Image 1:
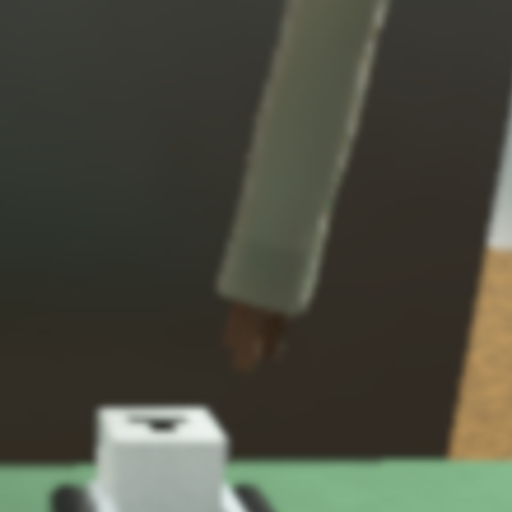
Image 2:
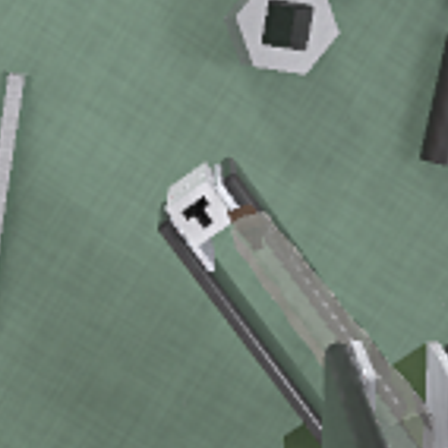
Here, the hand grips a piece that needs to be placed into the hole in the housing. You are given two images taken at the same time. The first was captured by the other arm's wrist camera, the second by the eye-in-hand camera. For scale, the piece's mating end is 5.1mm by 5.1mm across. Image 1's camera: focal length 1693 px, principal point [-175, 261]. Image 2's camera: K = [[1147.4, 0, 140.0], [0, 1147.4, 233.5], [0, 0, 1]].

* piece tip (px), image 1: [247, 357]
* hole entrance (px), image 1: [160, 424]
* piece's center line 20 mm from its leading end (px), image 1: [295, 164]
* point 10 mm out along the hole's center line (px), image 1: [163, 322]
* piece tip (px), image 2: [240, 217]
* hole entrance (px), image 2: [200, 214]
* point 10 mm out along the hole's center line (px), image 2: [200, 225]
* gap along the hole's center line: 7.5 mm
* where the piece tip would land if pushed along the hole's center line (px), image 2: [239, 209]
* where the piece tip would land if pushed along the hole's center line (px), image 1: [243, 435]
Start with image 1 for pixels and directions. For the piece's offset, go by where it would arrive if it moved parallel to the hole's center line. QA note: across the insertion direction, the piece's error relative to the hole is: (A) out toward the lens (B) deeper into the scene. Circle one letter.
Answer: A
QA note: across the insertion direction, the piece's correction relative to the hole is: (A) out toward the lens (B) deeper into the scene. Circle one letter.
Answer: B
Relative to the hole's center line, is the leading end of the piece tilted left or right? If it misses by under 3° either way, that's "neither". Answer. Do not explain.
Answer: left
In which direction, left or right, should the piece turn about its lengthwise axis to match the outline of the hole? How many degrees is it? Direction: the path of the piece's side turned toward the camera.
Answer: Hard to tell from this view: probably between 17° right and 49° right. A closer look or another angle would help.
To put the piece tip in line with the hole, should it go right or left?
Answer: left
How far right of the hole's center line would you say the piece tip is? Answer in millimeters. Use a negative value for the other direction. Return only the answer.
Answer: +7.8
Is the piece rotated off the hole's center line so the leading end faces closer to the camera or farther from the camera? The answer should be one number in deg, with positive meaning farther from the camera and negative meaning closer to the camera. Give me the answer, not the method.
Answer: +16
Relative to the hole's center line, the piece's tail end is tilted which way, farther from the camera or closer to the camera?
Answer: closer
